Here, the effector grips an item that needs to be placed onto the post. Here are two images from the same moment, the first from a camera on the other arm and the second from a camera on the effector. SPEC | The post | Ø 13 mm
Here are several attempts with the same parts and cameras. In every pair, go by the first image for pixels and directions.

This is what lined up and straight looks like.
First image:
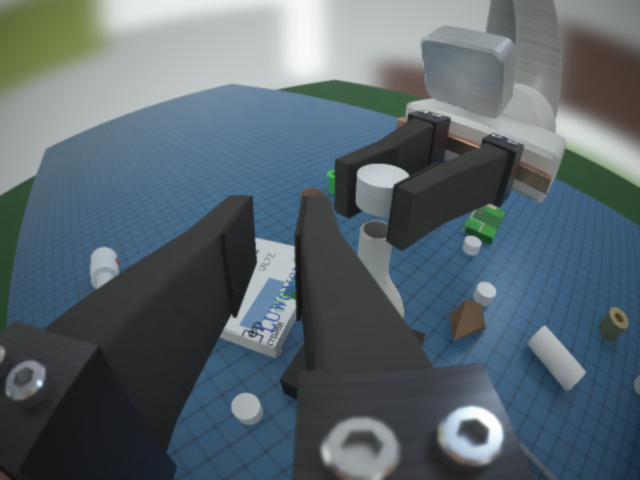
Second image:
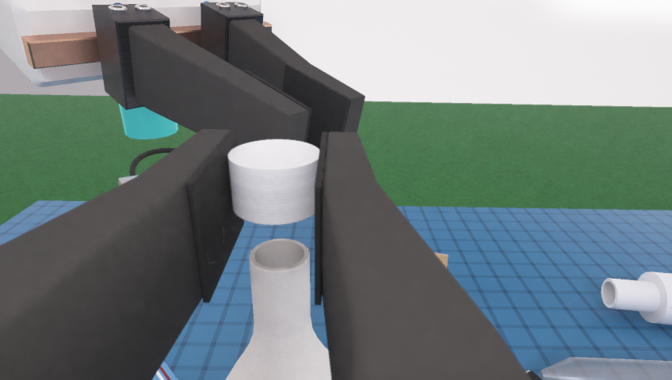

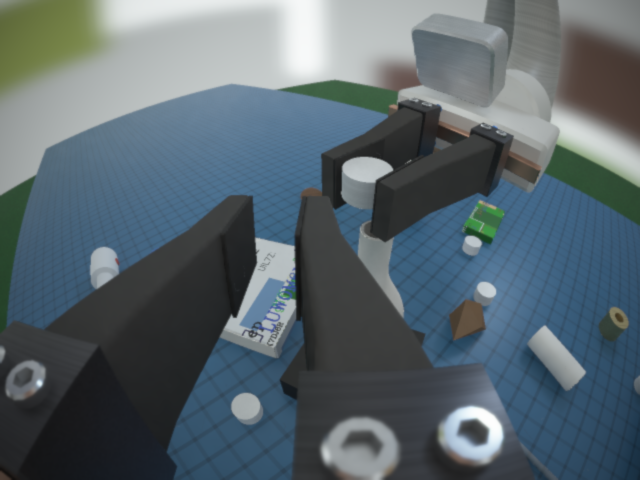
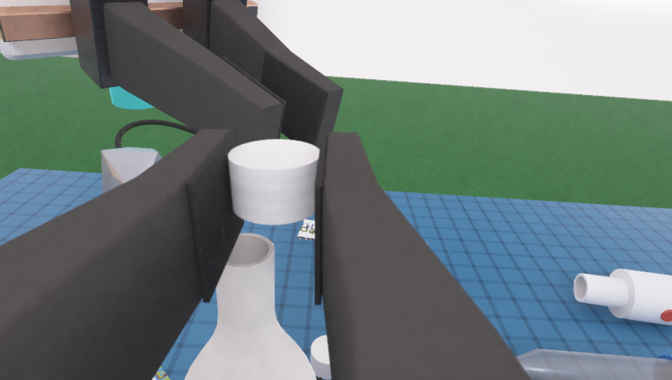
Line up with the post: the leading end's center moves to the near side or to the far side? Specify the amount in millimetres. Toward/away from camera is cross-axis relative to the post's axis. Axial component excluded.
near side, 4.4 mm
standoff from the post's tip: 11.7 mm
